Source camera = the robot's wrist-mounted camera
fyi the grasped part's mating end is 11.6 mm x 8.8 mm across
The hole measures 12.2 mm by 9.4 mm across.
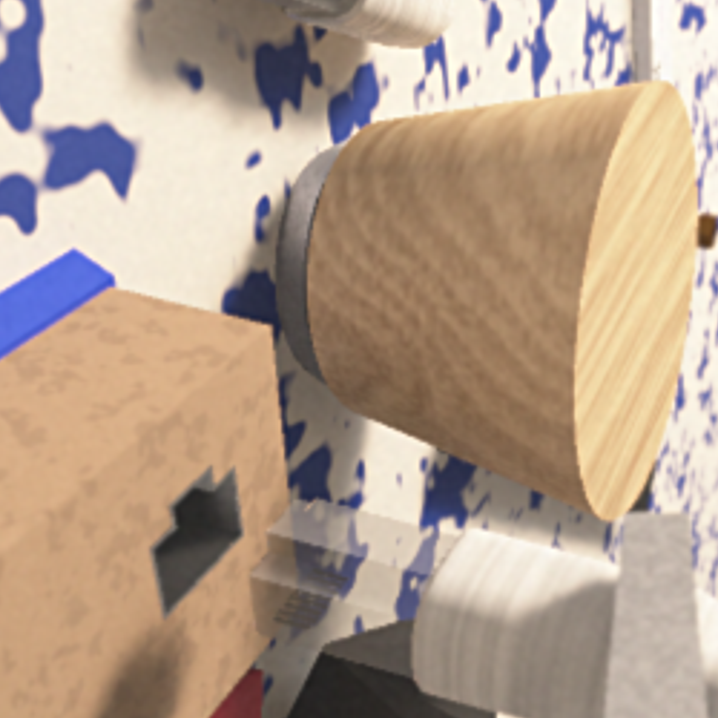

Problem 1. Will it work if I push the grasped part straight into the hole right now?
Yes. It's lined up and straight, so slide it straight in.
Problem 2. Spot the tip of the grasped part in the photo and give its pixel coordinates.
(284, 564)
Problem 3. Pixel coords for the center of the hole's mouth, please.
(199, 541)
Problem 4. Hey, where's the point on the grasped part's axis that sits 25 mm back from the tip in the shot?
(553, 637)
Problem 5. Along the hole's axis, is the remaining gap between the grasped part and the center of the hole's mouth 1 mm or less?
No
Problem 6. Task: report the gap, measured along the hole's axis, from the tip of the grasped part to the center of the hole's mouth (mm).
8.2 mm
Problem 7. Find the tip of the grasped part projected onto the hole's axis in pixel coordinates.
(284, 564)
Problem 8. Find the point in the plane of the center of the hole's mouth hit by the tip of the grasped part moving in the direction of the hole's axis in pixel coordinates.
(199, 540)
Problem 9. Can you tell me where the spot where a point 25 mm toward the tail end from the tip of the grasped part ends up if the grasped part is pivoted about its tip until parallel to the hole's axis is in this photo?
(553, 638)
